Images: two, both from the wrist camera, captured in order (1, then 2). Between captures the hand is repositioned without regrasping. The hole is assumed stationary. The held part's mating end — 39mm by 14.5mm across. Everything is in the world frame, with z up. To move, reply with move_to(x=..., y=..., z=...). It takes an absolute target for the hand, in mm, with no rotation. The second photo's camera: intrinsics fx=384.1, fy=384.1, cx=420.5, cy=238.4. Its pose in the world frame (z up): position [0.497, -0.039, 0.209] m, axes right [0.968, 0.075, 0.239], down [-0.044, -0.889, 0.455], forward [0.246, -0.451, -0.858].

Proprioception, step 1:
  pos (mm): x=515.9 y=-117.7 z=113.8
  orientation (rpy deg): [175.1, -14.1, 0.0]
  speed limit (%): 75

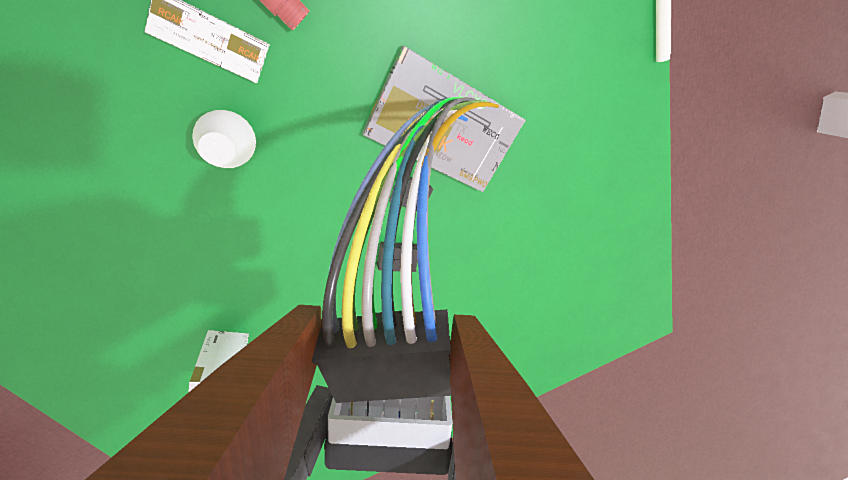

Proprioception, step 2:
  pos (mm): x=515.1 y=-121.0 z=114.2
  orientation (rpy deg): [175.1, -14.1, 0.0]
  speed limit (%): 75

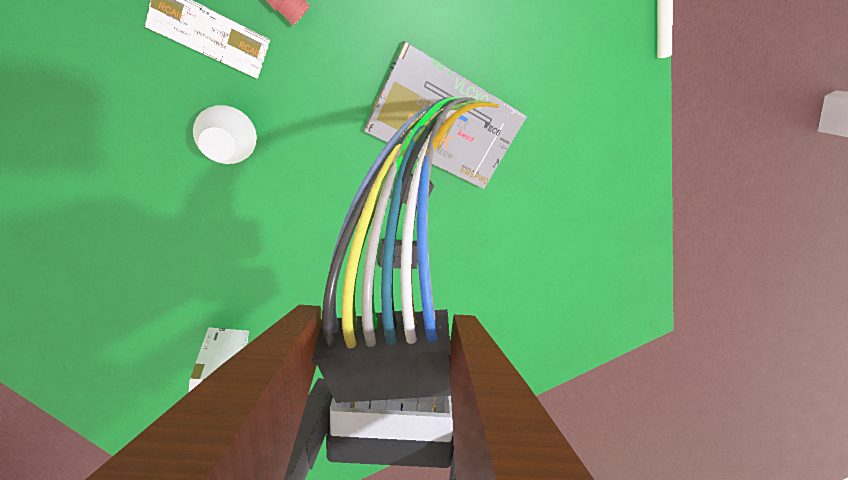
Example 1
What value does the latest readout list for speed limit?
75%

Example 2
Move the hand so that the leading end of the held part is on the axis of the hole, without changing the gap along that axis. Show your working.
Now at x=515.1 y=-121.0 z=114.2
Move by x=0.7 y=-0.3 z=-3.0
x: 515.1 + 0.7 = 515.8
y: -121.0 - 0.3 = -121.3
z: 114.2 - 3.0 = 111.2
Final answer: move_to(x=515.8, y=-121.3, z=111.2)

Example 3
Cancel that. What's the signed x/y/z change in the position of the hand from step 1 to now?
x=-0.8 y=-3.3 z=0.4
